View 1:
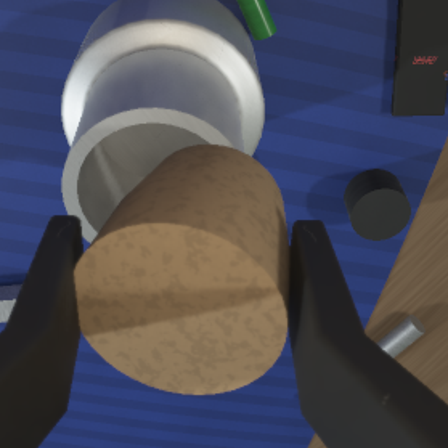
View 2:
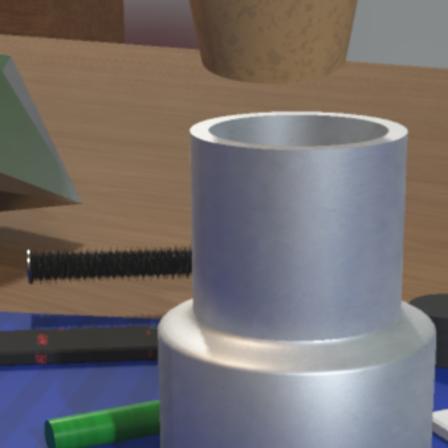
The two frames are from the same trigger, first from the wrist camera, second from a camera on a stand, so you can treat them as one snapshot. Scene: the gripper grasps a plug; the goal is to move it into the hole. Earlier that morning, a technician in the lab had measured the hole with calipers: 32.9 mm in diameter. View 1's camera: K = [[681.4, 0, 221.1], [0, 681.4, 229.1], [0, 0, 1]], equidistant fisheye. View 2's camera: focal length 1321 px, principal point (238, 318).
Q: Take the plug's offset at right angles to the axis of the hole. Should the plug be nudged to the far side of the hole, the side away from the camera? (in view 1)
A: Yes

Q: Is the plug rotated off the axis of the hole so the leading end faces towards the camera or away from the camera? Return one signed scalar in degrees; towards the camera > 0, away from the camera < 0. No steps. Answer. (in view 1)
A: -0.9

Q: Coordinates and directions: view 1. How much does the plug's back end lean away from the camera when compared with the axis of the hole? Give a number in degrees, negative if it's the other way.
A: -0.9

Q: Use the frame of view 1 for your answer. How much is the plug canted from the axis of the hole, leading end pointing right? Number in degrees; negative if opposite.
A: 11.6

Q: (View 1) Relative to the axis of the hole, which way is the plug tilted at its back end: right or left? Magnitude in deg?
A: 11.6 deg left
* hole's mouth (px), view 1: (154, 193)
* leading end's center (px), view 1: (213, 207)
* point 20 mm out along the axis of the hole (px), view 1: (149, 250)
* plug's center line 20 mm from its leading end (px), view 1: (192, 268)
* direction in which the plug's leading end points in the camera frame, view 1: [0.17, -0.54, 0.82]
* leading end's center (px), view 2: (273, 59)
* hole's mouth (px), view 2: (298, 129)
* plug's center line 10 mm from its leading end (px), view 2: (273, 6)
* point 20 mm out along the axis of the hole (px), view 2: (299, 16)
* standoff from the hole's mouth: 11.2 mm
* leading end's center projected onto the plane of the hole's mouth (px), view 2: (273, 118)
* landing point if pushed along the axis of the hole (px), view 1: (212, 177)

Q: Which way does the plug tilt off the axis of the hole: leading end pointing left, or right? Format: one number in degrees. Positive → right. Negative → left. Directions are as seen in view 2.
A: 0.5
